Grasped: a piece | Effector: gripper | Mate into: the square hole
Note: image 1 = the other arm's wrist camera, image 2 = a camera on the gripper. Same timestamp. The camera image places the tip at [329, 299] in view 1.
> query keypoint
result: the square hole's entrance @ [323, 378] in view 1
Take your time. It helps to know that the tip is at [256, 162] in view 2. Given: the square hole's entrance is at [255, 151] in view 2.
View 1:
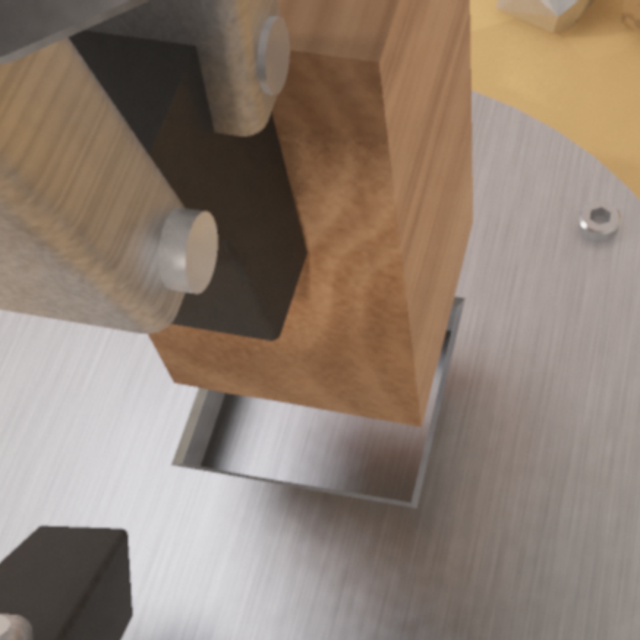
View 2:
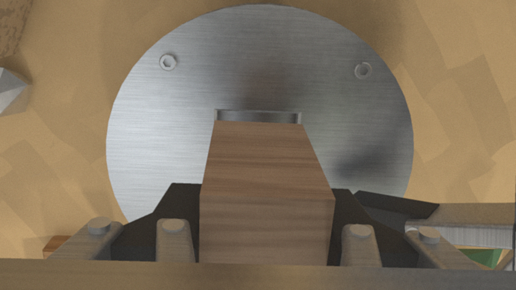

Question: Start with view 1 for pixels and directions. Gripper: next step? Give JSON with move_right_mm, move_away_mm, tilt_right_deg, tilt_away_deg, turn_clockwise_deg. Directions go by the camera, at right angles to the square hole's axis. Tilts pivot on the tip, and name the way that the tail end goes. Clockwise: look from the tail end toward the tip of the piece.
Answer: {"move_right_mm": -3.0, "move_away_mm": 1.1, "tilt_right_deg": 0, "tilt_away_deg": 1, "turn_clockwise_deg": -1}
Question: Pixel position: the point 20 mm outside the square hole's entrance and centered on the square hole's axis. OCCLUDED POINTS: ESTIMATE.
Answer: [301, 292]
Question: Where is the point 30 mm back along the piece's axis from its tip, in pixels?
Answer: [287, 119]
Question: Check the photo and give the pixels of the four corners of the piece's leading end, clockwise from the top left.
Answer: [247, 186], [473, 221], [421, 427], [173, 383]
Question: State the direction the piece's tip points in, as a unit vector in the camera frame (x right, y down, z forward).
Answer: [0.02, 0.44, 0.90]
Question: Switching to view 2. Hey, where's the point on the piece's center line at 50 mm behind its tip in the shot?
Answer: [263, 246]
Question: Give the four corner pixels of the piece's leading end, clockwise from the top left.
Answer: [214, 120], [302, 124], [294, 201], [212, 198]
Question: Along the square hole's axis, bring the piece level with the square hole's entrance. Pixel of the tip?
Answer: [255, 143]
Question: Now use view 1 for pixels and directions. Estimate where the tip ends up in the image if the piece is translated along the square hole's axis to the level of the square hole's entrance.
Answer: [347, 380]
